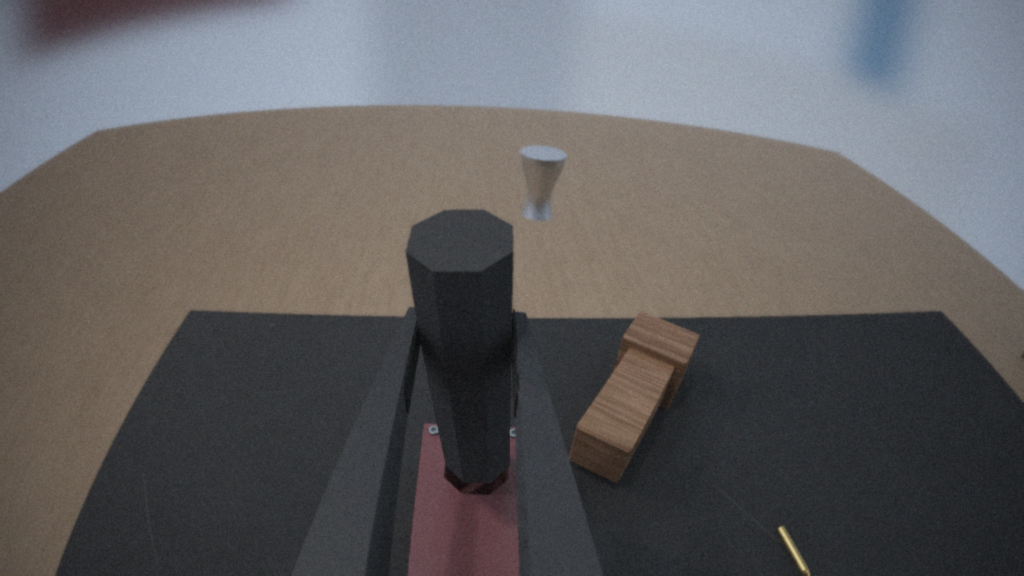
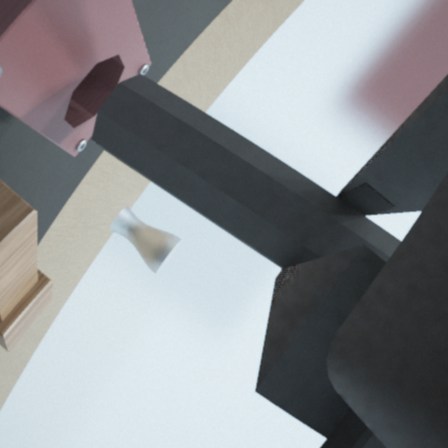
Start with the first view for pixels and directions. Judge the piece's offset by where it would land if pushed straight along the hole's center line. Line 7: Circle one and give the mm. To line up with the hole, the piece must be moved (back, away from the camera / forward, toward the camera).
Back, away from the camera, 2.0 mm
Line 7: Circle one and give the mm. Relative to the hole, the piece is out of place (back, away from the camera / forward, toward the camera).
Forward, toward the camera, 2.0 mm
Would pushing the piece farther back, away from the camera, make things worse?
No
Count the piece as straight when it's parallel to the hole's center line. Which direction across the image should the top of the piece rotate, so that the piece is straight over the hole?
Right
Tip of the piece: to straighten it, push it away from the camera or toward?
Toward
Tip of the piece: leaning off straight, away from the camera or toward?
Away
